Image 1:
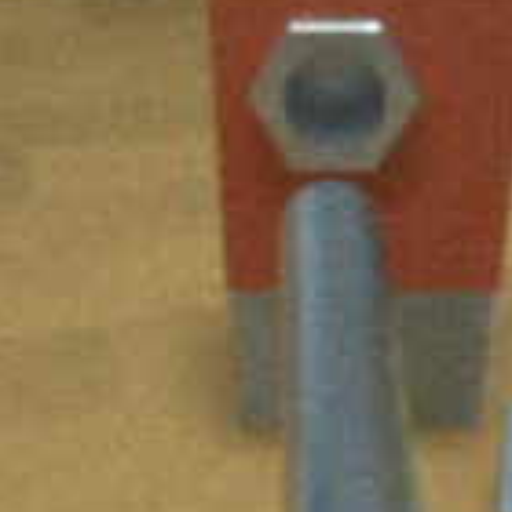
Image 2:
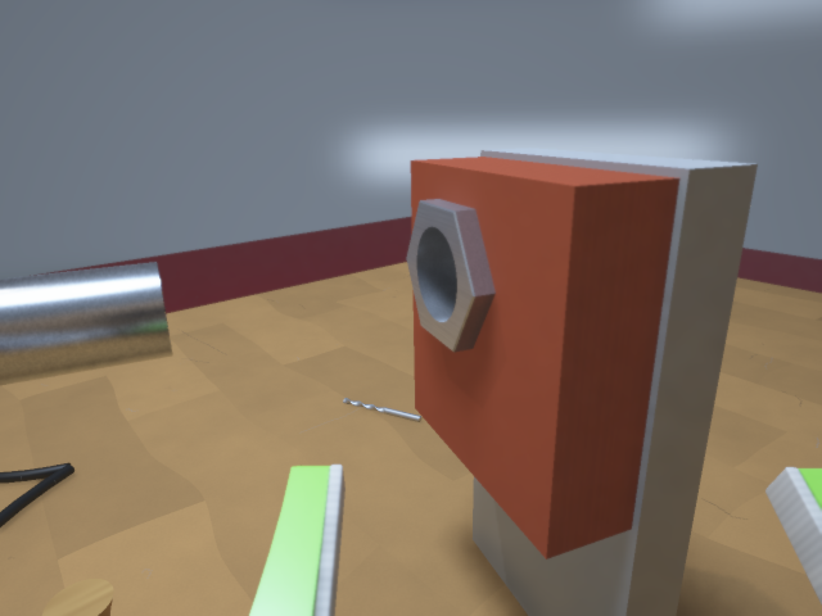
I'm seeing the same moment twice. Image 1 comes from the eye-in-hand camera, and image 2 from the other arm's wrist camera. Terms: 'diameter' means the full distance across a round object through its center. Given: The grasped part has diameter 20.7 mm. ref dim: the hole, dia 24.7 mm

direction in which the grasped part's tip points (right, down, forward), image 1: [-0.04, -0.68, 0.73]
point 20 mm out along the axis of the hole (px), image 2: [361, 284]
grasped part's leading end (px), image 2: [164, 309]
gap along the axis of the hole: 64.7 mm
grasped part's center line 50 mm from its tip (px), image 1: [341, 369]

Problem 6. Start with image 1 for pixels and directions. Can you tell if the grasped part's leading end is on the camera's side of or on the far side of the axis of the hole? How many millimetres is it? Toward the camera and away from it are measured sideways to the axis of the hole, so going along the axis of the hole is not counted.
camera's side, 0.2 mm
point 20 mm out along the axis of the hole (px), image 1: [333, 137]
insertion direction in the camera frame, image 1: [0.00, -0.68, 0.73]
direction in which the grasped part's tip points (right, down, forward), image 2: [0.91, -0.16, 0.39]
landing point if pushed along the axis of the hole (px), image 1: [334, 101]
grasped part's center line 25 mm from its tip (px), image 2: [30, 328]

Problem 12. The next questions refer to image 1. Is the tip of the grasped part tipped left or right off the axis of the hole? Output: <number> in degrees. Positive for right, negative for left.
-2

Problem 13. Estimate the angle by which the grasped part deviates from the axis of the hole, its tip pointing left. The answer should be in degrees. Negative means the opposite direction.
2
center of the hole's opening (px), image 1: [334, 102]
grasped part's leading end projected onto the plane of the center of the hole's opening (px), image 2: [435, 274]
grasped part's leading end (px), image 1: [331, 229]
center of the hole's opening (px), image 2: [435, 274]
